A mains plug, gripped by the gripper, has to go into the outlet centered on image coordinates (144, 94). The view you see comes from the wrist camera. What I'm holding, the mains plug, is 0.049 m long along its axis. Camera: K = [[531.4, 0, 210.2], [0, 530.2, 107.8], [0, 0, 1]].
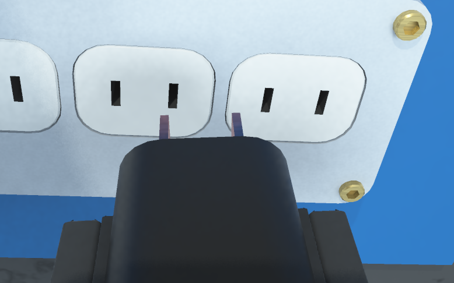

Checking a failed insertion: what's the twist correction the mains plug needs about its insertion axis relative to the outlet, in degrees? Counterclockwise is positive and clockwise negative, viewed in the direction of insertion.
-6°
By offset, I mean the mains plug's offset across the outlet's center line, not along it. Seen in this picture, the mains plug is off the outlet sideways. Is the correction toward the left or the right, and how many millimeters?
Toward the left, 11.3 mm
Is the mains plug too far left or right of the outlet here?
right
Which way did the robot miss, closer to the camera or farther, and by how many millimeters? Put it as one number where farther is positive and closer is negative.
-8.9 mm
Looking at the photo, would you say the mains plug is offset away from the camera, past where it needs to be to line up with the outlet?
No
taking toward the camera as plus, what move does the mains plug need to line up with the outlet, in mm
-8.9 mm
